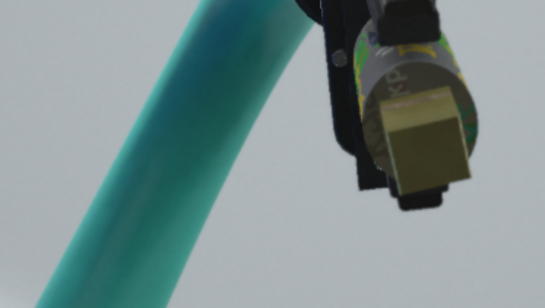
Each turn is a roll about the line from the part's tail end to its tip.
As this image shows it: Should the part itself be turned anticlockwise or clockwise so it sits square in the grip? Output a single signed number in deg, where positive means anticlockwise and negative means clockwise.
-8
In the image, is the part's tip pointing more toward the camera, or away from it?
toward
